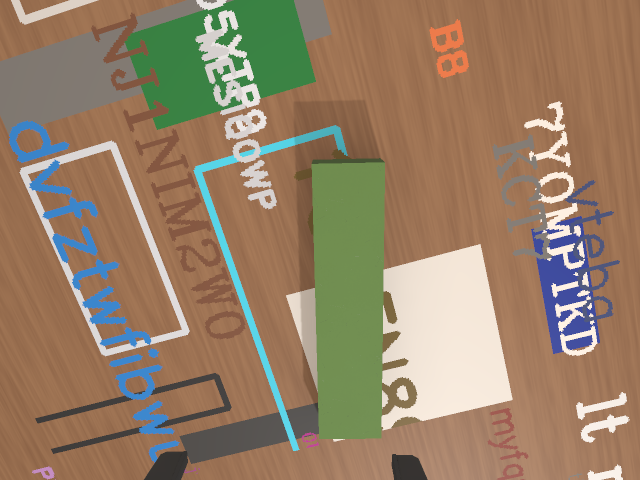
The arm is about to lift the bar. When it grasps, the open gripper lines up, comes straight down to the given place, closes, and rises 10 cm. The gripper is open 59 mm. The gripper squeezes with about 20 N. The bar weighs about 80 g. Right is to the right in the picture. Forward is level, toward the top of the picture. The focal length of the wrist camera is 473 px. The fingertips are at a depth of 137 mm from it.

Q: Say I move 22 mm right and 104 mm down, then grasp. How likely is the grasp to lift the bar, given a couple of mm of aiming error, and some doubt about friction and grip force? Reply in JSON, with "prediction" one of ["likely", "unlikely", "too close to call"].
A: {"prediction": "likely"}

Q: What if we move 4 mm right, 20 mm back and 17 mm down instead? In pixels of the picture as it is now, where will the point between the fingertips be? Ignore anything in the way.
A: (306, 470)

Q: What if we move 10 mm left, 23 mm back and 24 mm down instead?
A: (266, 464)
